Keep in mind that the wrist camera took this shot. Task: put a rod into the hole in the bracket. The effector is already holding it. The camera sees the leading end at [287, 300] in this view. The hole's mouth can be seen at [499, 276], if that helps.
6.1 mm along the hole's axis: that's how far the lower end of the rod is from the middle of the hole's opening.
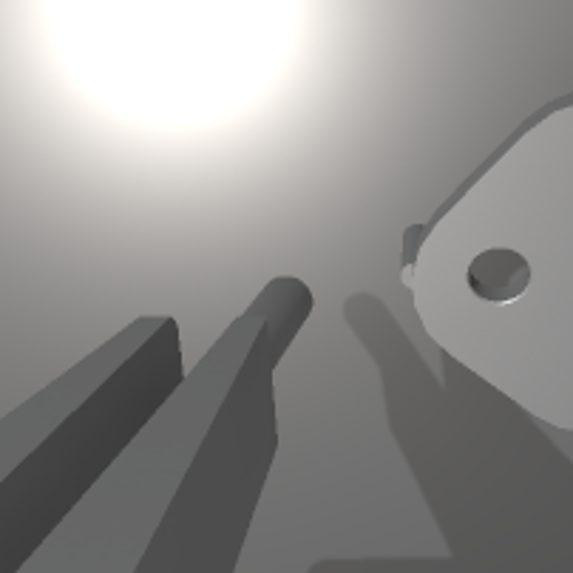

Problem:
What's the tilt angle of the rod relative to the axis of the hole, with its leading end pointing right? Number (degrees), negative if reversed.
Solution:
7.1
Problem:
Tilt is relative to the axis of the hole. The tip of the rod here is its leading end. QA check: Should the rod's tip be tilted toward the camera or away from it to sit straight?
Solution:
The tip should be tilted 11.2° toward the camera.
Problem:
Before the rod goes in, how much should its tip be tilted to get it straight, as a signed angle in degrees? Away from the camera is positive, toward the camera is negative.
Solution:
-11.2°
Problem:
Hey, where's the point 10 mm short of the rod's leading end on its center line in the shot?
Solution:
[271, 322]
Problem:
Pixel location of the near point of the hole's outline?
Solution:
[502, 249]
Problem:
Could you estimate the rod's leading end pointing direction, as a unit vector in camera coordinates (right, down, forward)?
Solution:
[-0.01, -0.34, 0.94]
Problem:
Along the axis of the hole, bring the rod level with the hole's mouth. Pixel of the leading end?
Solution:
[291, 280]
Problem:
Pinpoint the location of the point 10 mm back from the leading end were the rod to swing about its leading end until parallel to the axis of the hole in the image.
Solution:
[279, 335]
